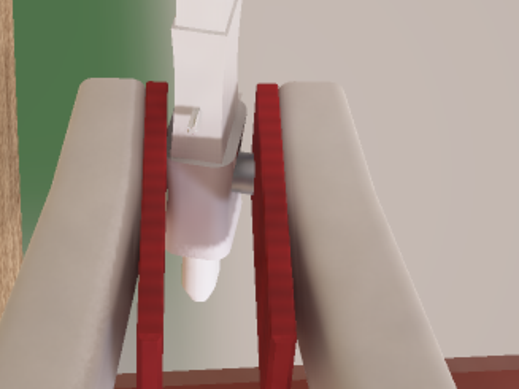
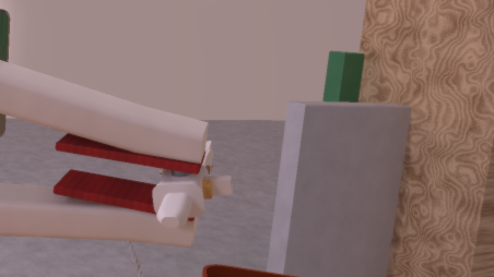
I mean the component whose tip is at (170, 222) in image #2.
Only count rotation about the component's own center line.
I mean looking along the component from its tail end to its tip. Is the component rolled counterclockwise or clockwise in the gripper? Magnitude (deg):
12 deg clockwise
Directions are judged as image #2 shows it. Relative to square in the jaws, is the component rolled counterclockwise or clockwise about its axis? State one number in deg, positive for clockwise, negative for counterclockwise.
-12
